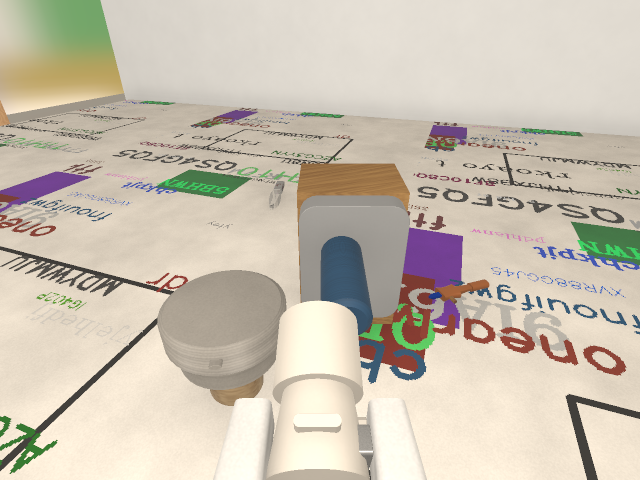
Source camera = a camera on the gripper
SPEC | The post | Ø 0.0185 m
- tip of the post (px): (346, 322)
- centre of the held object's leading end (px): (318, 323)
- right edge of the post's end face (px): (367, 322)
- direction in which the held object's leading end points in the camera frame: [0.00, -0.68, 0.73]
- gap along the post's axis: 2.9 mm
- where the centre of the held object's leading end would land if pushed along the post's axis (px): (318, 317)

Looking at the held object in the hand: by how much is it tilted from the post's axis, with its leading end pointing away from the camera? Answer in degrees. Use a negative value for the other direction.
-13

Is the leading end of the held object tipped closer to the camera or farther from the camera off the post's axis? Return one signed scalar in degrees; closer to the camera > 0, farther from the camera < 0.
13

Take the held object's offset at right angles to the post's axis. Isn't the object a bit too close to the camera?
Yes

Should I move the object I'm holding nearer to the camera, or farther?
I should move it farther.

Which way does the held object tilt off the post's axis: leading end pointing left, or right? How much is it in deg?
0 degrees
